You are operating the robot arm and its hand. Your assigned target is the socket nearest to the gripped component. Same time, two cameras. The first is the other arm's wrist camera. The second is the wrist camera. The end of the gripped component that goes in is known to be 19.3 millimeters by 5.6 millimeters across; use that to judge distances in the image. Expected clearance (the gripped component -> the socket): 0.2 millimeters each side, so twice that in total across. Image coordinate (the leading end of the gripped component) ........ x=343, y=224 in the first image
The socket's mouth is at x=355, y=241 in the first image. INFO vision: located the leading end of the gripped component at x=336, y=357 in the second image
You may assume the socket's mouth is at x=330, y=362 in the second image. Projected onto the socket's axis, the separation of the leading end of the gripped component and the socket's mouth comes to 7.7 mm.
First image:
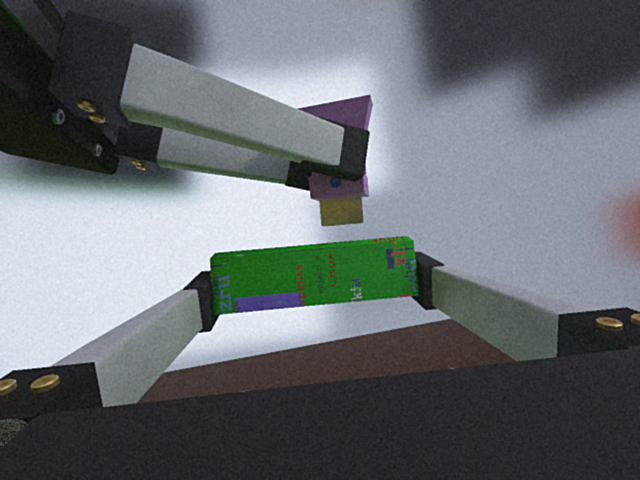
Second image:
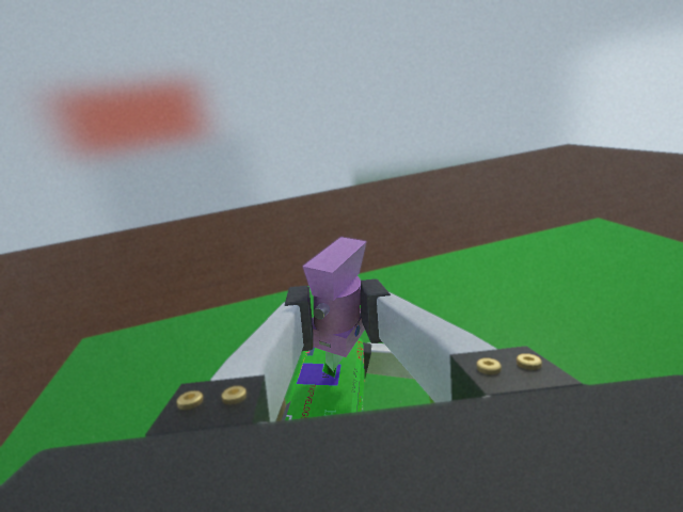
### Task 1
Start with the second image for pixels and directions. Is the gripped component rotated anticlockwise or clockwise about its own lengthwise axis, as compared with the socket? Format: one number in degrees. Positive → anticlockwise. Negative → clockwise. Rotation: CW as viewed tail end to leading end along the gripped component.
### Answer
-18
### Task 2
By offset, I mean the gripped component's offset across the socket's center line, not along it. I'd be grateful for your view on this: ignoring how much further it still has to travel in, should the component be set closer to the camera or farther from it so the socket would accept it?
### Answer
farther
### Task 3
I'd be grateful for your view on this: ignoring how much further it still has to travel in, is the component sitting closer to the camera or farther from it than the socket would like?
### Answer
closer
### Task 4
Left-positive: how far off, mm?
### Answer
-3 mm
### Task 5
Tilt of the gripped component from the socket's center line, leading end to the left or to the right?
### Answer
left
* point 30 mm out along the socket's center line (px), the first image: x=349, y=177
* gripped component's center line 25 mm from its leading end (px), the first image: x=338, y=169
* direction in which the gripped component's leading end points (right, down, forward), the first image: [0.09, 1.00, 0.02]
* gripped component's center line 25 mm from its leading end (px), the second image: x=336, y=312
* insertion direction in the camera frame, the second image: [0.07, 0.92, 0.39]
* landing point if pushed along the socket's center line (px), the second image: x=337, y=370
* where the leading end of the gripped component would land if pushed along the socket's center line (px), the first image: x=344, y=241
